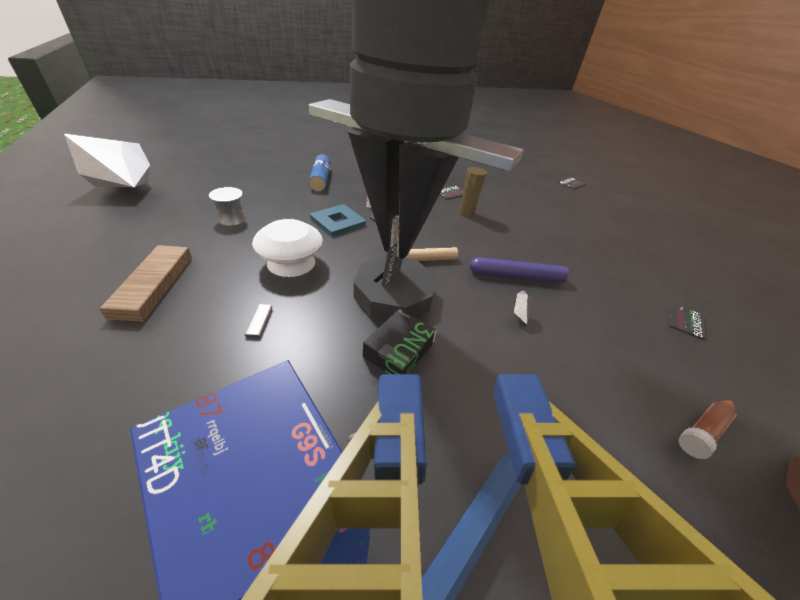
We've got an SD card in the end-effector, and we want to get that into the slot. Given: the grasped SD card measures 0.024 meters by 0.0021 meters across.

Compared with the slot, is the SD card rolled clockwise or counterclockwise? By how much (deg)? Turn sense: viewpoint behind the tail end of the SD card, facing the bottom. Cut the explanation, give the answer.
2° counterclockwise

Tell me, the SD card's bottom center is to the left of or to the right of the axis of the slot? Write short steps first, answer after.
Bottom at x=391, y=277, slot at x=384, y=273
Gap along the axis ≈ 0.3 mm
Pushed straight in, it lands at x=391, y=277
Its miss has a component of 6.8 px right
Scale that way ≈ 1.33 px/mm
Offset = 6.8 / 1.33 = 5.1 mm
=> right

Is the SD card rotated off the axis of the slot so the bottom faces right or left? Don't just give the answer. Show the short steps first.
Bottom at x=391, y=277
20 mm back along its center line: x=395, y=256
If it were straight, that would be at x=393, y=255
The difference has a component of 2.4 px right
At about 1.41 px/mm, that's 2.4 / 1.41 = 1.7 mm
Its tail end leans asin(1.7 / 20) = 5° that way, so its bottom points left
=> left

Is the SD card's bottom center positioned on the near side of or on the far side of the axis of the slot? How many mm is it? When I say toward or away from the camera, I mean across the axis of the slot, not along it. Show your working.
Bottom at x=391, y=277, slot at x=384, y=273
Gap along the axis ≈ 0.3 mm
Pushed straight in, it lands at x=391, y=277
Its miss has a component of 3.7 px to the near side
Scale that way ≈ 0.82 px/mm
Offset = 3.7 / 0.82 = 4.5 mm
=> 4.5 mm to the near side

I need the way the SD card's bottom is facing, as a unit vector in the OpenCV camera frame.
[-0.17, 0.70, 0.69]

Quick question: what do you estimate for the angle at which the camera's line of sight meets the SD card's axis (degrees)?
49
